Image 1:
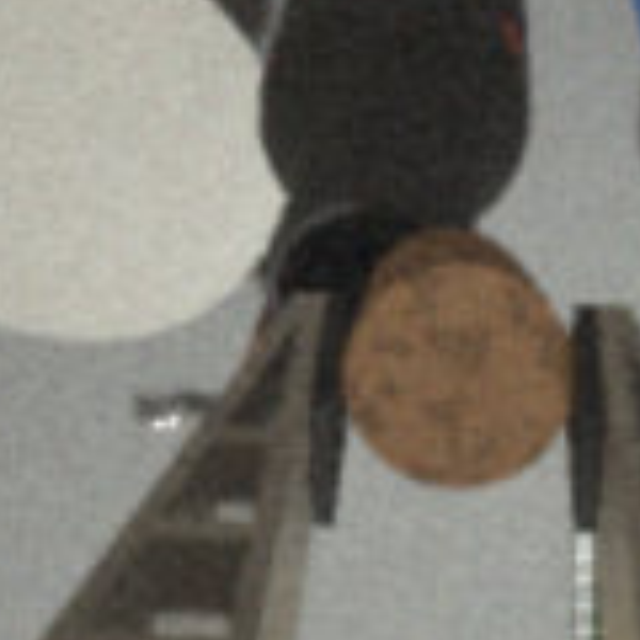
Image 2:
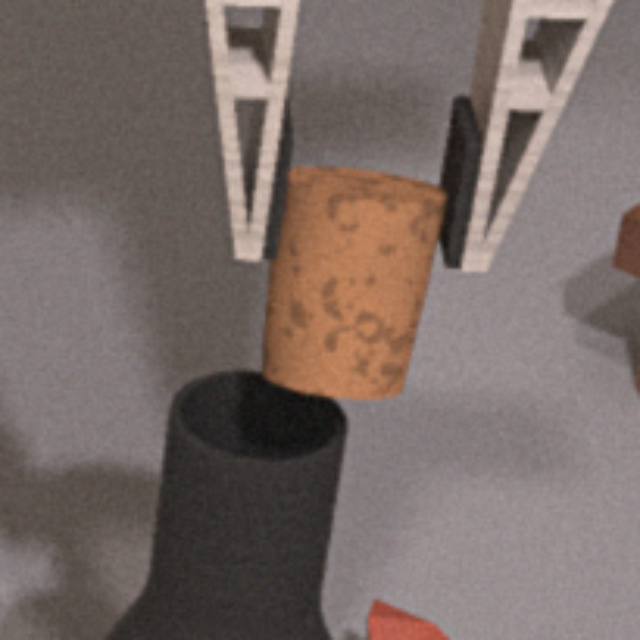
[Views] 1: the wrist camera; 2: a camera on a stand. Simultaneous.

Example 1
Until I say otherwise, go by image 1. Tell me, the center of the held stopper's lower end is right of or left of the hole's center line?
right

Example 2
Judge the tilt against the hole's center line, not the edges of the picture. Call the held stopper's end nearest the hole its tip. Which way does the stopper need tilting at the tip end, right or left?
Right

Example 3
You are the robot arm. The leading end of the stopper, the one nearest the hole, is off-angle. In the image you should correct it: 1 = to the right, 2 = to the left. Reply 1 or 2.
1

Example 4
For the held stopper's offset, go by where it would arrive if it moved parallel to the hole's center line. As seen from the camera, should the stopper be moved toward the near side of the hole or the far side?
far

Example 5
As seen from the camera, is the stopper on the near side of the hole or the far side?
near

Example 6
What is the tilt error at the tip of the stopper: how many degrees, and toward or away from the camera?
18° away from the camera

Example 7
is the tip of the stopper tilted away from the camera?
yes

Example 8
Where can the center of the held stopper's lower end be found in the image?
(449, 311)

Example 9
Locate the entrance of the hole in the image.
(370, 293)

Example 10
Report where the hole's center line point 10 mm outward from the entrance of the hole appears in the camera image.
(364, 336)

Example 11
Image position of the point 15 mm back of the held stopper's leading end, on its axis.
(454, 342)

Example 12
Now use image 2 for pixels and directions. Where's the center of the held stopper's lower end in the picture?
(331, 380)

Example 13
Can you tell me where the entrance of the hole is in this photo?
(258, 416)

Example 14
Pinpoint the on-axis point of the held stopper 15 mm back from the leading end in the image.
(347, 281)

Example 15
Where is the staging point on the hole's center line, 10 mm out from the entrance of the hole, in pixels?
(266, 359)

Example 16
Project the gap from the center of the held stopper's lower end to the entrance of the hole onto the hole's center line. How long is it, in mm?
6.2 mm

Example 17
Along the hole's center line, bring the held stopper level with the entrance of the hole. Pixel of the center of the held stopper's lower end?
(326, 415)

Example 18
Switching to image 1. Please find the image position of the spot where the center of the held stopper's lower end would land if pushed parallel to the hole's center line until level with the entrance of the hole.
(451, 286)
